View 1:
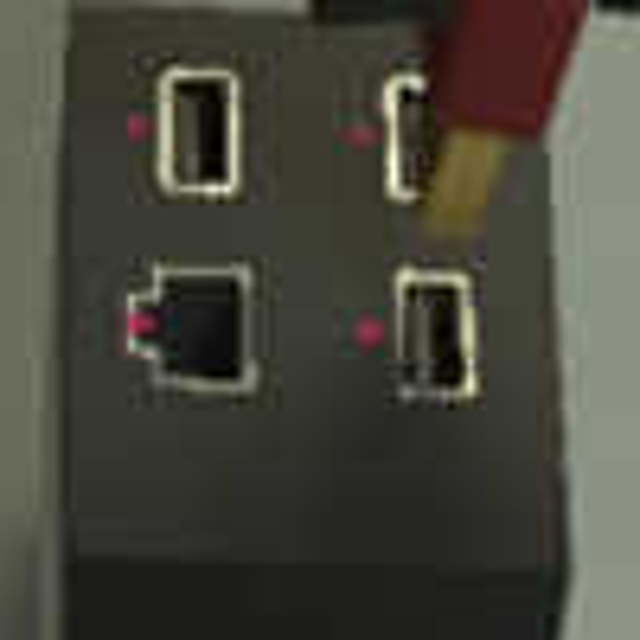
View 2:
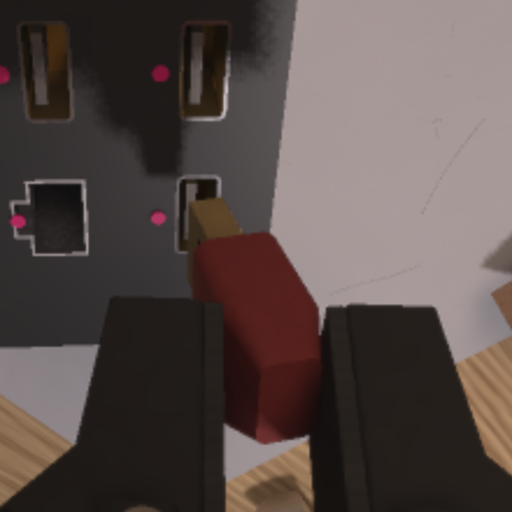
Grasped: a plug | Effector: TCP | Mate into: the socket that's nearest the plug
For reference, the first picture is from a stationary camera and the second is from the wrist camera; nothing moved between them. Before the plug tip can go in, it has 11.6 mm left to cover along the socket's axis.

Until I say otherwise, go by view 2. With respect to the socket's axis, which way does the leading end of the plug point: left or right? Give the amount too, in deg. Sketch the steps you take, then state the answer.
Leading end at [204, 239]
30 mm back along its center line: [281, 390]
If it were straight, that would be at [231, 419]
The difference has a component of 53.9 px right
At about 9.45 px/mm, that's 53.9 / 9.45 = 5.7 mm
Its rear end leans asin(5.7 / 30) = 11° that way, so its leading end points left
Final answer: Left, 11°
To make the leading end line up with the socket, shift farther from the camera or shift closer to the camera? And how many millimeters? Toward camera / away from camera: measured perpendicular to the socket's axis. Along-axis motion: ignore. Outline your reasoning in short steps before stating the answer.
View 2: leading end at [204, 239], socket at [197, 215]
View 1: leading end at [440, 189], socket at [433, 335]
Let g be the gap along the axis, d the offset away from view 2's camera, and s the offset to the right in view 2
s ≈ 0.5 mm
In view 2 it looks 3.1 mm out along the axis: 0.62 g + 0.78 d = 3.1
In view 1 it looks 11.6 mm out along the axis: 0.68 g - 0.7 d + 0.21 s = 11.6
Solving: g = 11.5 mm, d = -5.2 mm
Final answer: Farther, 5.2 mm
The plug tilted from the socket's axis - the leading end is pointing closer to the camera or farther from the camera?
Farther
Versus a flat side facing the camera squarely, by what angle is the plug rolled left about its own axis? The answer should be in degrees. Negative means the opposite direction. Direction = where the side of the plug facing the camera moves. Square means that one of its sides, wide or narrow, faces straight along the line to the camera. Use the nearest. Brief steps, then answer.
Across its leading end, its midline runs from [187, 242] to [221, 237]
Square to the camera, that would run from [188, 248] to [220, 231]
So it's rolled about 24° right
Final answer: -24
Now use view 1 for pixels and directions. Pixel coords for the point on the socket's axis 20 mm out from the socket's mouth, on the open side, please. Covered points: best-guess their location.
[456, 162]
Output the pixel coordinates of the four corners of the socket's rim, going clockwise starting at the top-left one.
[400, 277], [462, 279], [467, 395], [404, 392]
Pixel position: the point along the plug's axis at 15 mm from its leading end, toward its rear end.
[489, 42]
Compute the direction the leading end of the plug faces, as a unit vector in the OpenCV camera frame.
[-0.25, 0.60, 0.76]
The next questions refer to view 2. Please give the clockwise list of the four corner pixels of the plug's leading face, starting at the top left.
[187, 200], [222, 196], [219, 276], [186, 281]
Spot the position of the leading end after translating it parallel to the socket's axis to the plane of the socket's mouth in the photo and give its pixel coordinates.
[196, 185]
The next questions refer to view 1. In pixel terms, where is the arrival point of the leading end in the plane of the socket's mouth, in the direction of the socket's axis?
[427, 288]
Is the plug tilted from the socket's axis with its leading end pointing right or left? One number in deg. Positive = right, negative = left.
-9
